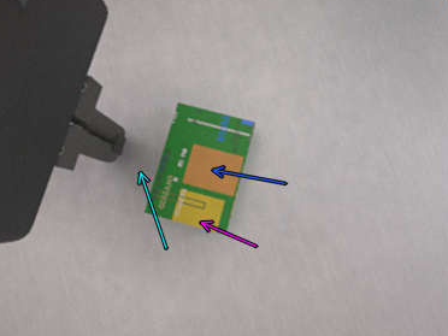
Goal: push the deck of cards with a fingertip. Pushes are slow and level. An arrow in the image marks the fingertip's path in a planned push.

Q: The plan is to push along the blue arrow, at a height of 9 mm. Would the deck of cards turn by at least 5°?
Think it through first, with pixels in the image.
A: The push goes from [285, 183] to [213, 170].
In the image, it goes mostly left.
The center of mass is at [202, 167].
The push's line passes through the center of mass.
Pushing left, through the center of mass, slides it with almost no turn.
Answer: No
